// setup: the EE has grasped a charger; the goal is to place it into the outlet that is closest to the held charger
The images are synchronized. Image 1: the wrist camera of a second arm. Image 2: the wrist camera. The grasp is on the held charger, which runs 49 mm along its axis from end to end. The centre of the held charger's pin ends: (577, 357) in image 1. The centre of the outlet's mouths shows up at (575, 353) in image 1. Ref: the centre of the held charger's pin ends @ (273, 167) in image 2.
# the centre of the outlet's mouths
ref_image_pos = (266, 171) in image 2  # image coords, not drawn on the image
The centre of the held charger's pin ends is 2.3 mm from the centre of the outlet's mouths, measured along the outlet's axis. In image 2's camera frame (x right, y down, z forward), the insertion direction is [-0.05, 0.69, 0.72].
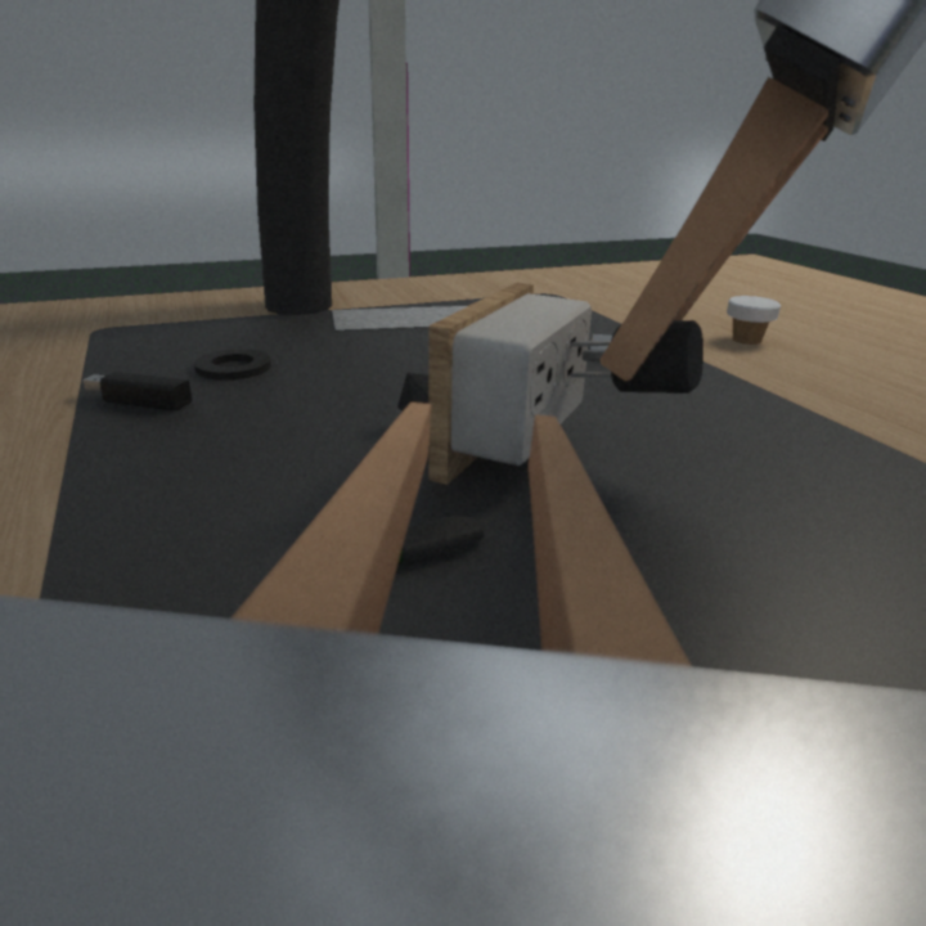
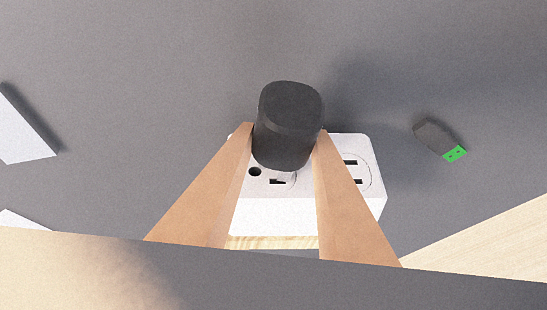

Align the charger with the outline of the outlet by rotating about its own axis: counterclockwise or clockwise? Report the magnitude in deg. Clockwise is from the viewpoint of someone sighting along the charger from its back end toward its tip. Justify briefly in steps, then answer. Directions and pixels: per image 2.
Across its tip, its midline runs from (257, 164) to (290, 170)
Matched to the outlet, that would run from (257, 166) to (290, 168)
So it's rolled about 7° clockwise
Answer: 7 deg counterclockwise

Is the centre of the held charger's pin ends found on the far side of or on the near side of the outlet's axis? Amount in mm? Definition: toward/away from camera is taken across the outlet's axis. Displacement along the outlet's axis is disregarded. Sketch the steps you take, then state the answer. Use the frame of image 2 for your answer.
Image 2: tip at (273, 167), outlet at (266, 171)
Image 1: tip at (577, 357), outlet at (575, 353)
Let g be the gap along the axis, d the offset away from image 2's camera, and s the offset to the right in image 2
s ≈ 3.4 mm
In image 2 it looks 2.1 mm out along the axis: 0.66 g + 0.75 d - 0.01 s = 2.1
In image 1 it looks 1.3 mm out along the axis: 0.96 g + 0.06 d - 0.26 s = 1.3
Solving: g = 2.2 mm, d = 0.9 mm
Answer: 0.9 mm to the far side

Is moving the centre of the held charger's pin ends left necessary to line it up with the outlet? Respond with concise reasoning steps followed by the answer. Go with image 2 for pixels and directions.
Tip at (273, 167), outlet at (266, 171)
Gap along the axis ≈ 2.3 mm
Pushed straight in, it lands at (273, 170)
Its miss has a component of 6.8 px right
Scale that way ≈ 2.0 px/mm
Offset = 6.8 / 2.0 = 3.4 mm
Answer: Yes

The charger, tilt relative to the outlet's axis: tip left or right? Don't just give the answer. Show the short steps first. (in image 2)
Tip at (273, 167)
30 mm back along its center line: (284, 132)
If it were straight, that would be at (277, 122)
The difference has a component of 7.5 px right
At about 2.29 px/mm, that's 7.5 / 2.29 = 3.3 mm
Its back end leans asin(3.3 / 30) = 6° that way, so its tip points left
Answer: Left

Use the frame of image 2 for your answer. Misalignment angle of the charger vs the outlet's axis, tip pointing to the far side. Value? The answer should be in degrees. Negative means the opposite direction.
11
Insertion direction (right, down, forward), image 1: [-0.90, -0.21, 0.39]
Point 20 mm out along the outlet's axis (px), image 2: (268, 143)
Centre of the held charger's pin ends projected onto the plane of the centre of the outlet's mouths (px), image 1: (572, 356)

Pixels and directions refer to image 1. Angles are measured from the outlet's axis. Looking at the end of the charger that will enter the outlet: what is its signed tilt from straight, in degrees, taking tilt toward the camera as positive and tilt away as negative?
-9°

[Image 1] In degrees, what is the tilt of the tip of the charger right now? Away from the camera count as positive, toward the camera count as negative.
+9°
